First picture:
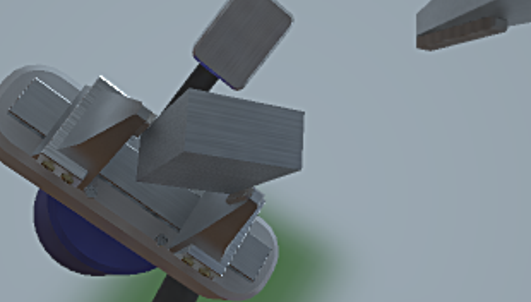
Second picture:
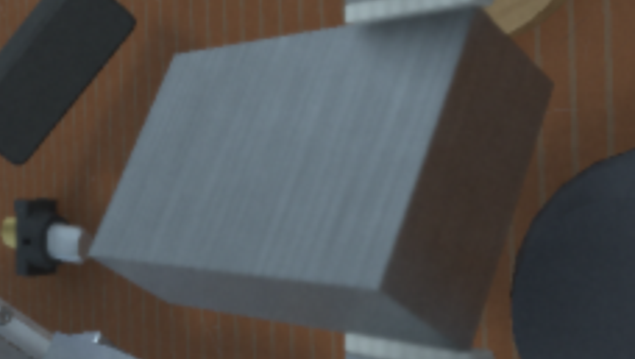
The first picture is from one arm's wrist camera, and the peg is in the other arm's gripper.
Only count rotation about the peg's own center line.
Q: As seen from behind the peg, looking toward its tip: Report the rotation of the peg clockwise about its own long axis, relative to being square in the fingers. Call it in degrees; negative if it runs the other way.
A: 28

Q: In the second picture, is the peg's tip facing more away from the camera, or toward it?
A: Away
